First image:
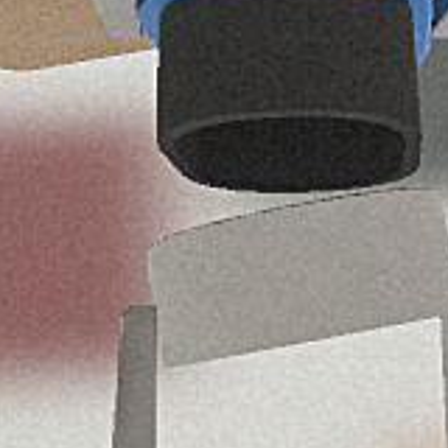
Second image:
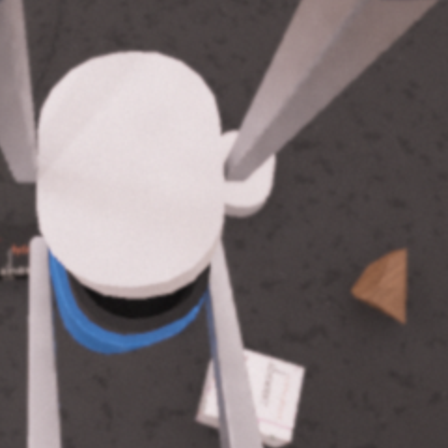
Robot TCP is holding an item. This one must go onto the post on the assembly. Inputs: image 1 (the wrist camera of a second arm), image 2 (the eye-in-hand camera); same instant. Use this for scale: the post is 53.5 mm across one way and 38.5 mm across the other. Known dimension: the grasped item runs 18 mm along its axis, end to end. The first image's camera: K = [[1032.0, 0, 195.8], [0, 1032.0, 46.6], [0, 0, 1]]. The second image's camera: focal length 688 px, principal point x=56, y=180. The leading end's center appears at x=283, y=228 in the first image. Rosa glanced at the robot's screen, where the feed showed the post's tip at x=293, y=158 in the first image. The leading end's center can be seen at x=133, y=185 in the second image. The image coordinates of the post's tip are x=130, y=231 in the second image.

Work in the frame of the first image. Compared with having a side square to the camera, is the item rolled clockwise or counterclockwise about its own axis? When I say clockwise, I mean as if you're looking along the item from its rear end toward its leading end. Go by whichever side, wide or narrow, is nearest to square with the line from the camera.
Clockwise
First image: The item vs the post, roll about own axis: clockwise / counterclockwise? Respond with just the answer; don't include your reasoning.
Clockwise
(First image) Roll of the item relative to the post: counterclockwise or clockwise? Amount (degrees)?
Clockwise, 14°
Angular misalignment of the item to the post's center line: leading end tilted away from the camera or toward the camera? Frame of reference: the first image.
Toward
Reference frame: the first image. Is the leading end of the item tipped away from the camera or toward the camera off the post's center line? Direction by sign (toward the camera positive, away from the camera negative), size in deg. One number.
4
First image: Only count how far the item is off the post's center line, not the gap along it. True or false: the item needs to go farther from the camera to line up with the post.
False
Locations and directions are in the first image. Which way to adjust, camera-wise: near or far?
Near.
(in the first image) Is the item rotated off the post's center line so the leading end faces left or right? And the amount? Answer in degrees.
Left, 10°
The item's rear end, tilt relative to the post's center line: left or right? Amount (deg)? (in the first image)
Right, 10°
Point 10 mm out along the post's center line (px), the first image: x=295, y=222
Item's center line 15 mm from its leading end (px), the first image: x=303, y=323
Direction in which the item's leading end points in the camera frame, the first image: [-0.18, -0.94, 0.28]
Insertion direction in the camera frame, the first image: [0.00, -0.94, 0.33]
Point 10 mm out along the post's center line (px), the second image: x=134, y=223
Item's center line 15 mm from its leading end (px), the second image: x=128, y=166
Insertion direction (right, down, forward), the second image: [0.01, 0.27, 0.96]
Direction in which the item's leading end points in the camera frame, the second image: [0.19, 0.31, 0.93]
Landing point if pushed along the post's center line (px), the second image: x=130, y=193
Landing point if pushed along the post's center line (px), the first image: x=282, y=173
